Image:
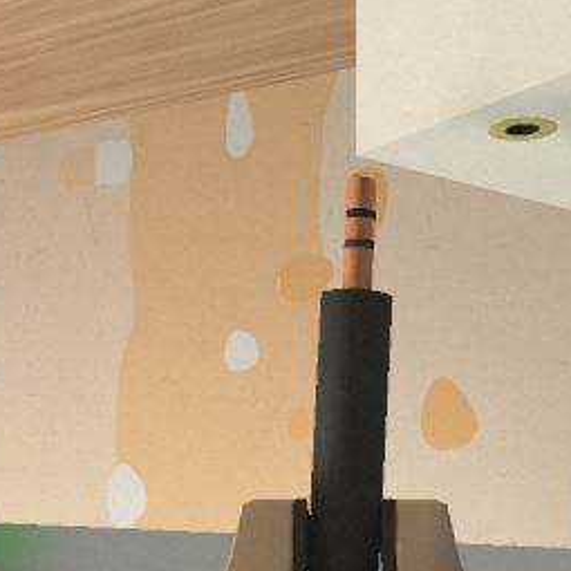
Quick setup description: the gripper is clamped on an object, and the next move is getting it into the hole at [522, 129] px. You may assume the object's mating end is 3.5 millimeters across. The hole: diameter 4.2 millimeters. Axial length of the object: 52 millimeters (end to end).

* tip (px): (362, 176)
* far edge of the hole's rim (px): (521, 135)
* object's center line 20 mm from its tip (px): (354, 346)
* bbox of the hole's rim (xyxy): [505, 123, 540, 135]
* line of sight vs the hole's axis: 71 degrees
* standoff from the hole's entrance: 7.2 mm
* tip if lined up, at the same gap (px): (522, 188)
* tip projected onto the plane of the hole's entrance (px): (362, 115)
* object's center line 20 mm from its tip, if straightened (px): (362, 346)
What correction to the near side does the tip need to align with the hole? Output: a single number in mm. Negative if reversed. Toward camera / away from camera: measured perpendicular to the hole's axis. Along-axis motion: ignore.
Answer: -6.9
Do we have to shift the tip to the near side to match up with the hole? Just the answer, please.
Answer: no
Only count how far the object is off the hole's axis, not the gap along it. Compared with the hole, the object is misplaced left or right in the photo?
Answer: Left
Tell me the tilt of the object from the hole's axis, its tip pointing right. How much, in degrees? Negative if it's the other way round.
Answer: 3
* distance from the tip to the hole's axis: 20.3 mm
